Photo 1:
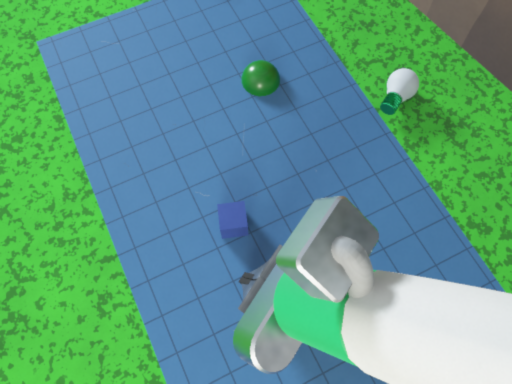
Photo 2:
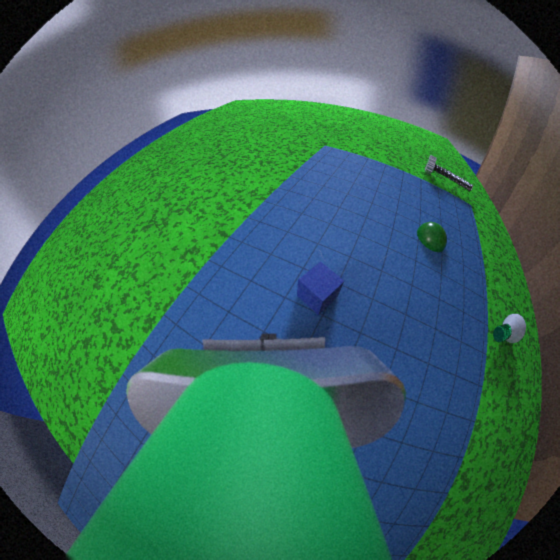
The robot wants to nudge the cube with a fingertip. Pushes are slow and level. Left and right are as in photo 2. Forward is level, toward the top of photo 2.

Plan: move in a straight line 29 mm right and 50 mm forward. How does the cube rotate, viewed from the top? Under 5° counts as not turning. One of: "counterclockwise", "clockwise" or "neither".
clockwise

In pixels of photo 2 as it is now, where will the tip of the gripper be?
[306, 283]

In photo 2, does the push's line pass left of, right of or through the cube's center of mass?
Left of it

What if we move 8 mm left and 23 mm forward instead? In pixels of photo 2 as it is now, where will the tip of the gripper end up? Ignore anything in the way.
[259, 314]
